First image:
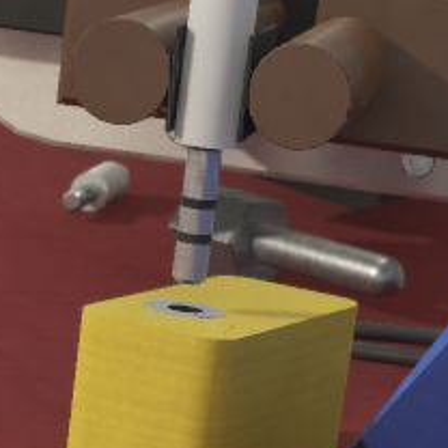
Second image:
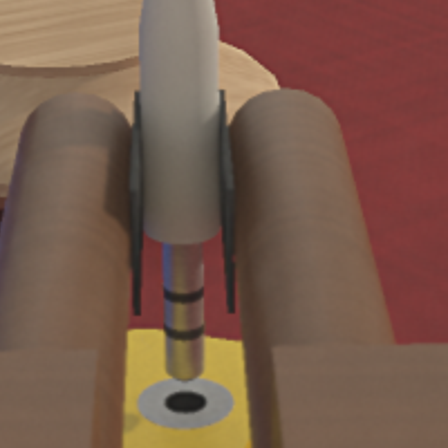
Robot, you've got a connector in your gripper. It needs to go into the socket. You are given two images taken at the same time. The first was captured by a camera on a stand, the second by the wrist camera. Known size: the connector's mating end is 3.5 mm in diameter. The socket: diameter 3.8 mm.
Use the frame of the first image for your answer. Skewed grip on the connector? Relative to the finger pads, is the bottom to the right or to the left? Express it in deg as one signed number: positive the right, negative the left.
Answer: 0
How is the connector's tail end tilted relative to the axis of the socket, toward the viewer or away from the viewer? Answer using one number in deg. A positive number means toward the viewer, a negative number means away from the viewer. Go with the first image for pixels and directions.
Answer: 0
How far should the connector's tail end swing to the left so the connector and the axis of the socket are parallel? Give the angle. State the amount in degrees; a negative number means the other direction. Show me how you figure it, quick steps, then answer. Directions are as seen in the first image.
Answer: Bottom at (188, 282)
20 mm back along its center line: (213, 83)
If it were straight, that would be at (214, 83)
The difference has a component of 0.2 px to the left
At about 10.08 px/mm, that's 0.2 / 10.08 = 0.0 mm
Its tail end leans asin(0.0 / 20) = 0° that way
So: 0
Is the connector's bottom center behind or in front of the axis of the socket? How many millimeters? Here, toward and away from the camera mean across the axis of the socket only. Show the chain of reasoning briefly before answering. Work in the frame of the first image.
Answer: The first image: bottom at (188, 282), socket at (185, 309)
The second image: bottom at (185, 374), socket at (185, 402)
Let g be the gap along the axis, d the offset away from the first image's camera, and s the offset to the right in the first image
s ≈ 0.0 mm
In the first image it looks 2.7 mm out along the axis: 0.98 g + 0.18 d = 2.7
In the second image it looks 2.4 mm out along the axis: 0.86 g - 0.51 d - 0.06 s = 2.4
Solving: g = 2.8 mm, d = 0.0 mm
So: 0.0 mm
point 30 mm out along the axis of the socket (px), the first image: (223, 8)
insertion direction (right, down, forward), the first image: [-0.12, 0.94, 0.32]
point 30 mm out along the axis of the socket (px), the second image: (178, 81)
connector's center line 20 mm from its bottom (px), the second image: (180, 162)
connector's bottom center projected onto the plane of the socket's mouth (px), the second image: (185, 402)
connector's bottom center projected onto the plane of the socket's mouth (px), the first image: (185, 309)
